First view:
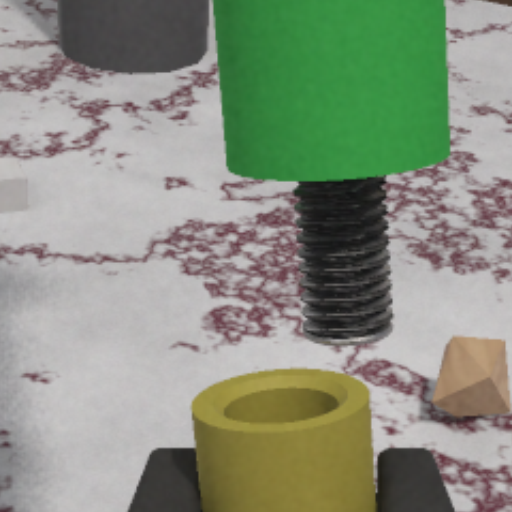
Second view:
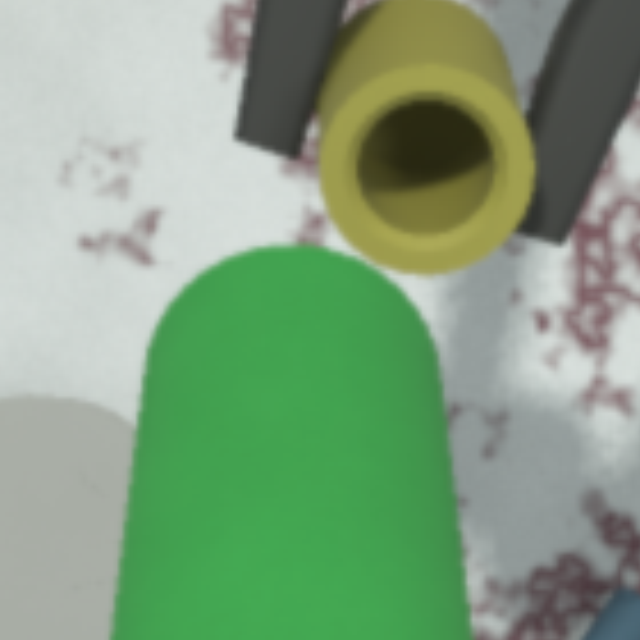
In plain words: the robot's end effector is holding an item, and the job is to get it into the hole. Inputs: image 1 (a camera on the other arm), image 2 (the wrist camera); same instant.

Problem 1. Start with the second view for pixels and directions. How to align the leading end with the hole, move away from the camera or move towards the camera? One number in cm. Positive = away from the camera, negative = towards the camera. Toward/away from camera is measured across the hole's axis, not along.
-0.95
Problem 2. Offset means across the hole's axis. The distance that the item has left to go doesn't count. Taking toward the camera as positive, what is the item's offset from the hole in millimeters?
-9.5 mm
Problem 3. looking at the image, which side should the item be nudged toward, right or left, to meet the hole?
right
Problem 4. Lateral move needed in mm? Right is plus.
11.7 mm
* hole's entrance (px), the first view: [280, 398]
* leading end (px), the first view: [348, 332]
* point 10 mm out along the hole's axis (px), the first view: [272, 299]
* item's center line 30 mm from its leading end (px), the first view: [331, 44]
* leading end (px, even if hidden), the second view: [292, 303]
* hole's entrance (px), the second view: [426, 172]
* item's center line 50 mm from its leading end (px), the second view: [292, 563]
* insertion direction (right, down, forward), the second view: [-0.02, -0.49, 0.87]
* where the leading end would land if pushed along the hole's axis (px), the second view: [292, 295]
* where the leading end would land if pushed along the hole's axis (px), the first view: [349, 350]
